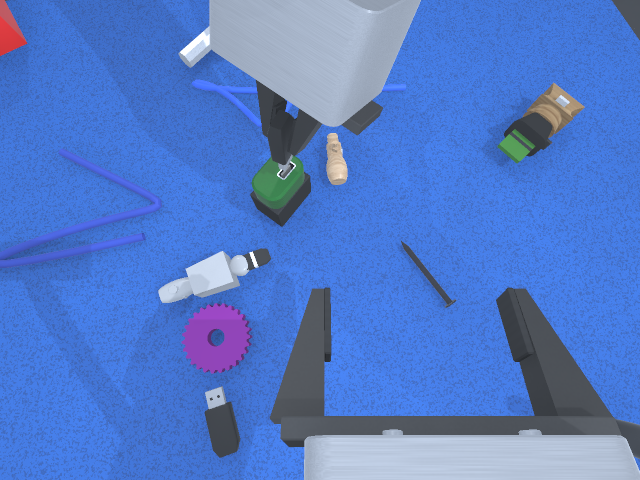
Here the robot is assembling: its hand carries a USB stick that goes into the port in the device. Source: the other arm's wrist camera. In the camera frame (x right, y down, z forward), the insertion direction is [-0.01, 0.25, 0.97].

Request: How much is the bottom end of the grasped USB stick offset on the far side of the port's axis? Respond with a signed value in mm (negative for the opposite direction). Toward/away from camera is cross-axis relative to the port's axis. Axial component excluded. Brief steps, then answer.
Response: Tip at (285,162), port at (286,170)
Gap along the axis ≈ 11.9 mm
Pushed straight in, it lands at (287,170)
Its miss has a component of 0.8 px toward the camera
Scale that way ≈ 1.3 px/mm
Offset = 0.8 / 1.3 = 0.6 mm
=> -0.6

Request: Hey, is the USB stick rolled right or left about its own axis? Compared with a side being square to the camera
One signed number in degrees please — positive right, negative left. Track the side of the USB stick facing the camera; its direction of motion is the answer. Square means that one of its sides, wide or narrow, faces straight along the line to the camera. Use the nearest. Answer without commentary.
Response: -33

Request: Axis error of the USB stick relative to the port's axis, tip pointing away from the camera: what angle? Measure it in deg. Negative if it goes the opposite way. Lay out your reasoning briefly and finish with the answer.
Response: If it were straight, the USB stick would be seen about 28° from end-on
It's seen about 32° from end-on
Its tail end leans 32 - 28 = 4° away from the camera, so its tip points toward the camera
=> -4

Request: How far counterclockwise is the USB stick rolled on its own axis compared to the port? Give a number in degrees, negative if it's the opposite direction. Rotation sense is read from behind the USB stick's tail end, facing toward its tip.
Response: 12

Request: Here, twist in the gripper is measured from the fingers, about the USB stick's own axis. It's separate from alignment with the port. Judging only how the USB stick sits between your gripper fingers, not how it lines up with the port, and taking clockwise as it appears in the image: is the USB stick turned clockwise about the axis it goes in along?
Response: No

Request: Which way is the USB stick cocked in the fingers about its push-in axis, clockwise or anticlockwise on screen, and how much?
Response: anticlockwise, 12°

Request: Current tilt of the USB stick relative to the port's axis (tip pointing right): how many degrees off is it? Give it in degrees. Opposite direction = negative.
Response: -2
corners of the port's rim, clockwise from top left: (289,161), (294,165), (283,178), (277,174)
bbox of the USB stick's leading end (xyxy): [278, 154, 292, 171]
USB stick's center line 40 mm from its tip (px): (280,124)
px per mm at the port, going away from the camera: 1.3
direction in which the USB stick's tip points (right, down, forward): [-0.02, 0.33, 0.94]
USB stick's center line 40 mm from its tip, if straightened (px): (279,129)
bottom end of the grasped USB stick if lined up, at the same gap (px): (284,162)
